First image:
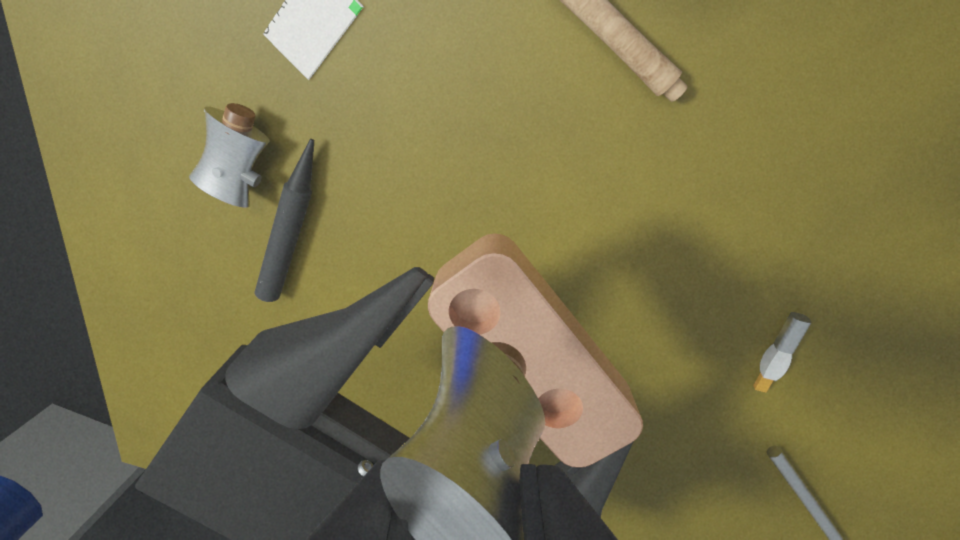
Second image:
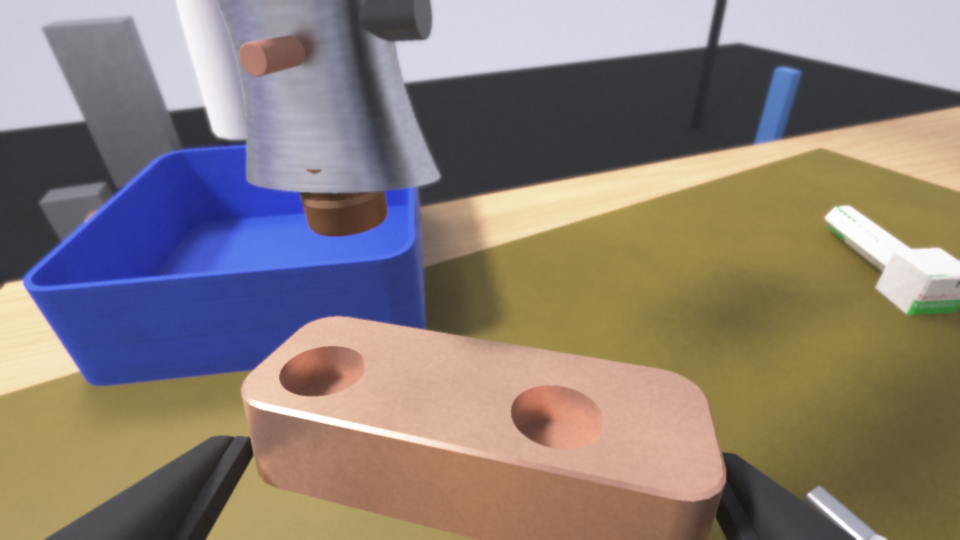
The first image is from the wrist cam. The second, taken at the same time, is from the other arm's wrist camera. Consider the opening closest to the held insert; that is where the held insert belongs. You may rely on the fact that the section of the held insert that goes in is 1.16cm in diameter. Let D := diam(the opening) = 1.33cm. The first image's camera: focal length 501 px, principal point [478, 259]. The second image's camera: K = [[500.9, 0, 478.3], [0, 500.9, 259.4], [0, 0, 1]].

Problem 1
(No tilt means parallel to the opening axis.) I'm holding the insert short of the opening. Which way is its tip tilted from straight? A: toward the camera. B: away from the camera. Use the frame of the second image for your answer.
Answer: B
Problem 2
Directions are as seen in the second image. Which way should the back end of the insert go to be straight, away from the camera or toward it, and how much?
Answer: Away from the camera, 3 degrees.
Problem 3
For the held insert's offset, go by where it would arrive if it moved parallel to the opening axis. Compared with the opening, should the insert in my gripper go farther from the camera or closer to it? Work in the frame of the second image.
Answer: It should go closer to the camera.
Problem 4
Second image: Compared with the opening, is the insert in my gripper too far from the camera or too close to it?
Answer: It's too far from the camera.
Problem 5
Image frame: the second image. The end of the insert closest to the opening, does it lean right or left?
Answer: It leans right.
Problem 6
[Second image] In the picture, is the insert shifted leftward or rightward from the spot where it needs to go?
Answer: It's shifted rightward.
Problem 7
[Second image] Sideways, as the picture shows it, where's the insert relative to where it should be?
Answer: Too far right
